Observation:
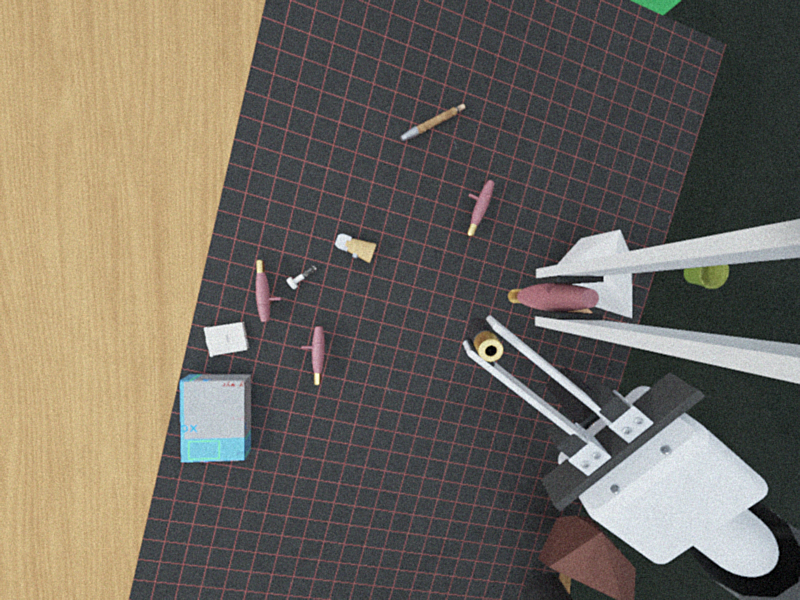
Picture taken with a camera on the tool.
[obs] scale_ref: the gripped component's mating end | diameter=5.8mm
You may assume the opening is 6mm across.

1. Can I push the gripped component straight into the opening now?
Not yet. Tilt the gripped component's rear end 7° left and 15° down in the image, pivoting on its tip. Shift the gripped component 7.2 mm left and 28.1 mm down in the image. Then push it straight in.
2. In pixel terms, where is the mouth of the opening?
[491, 350]
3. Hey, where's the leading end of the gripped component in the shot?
[513, 296]
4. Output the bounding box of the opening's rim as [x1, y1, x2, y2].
[484, 345, 497, 356]
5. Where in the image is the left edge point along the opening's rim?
[484, 350]
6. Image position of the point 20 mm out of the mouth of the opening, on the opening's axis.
[503, 371]
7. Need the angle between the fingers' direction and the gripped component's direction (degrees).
6°
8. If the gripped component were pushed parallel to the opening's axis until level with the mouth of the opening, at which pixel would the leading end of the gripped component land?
[511, 295]
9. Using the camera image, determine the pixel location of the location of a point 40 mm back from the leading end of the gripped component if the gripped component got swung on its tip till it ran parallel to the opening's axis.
[553, 328]
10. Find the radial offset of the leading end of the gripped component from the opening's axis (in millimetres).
29.0 mm
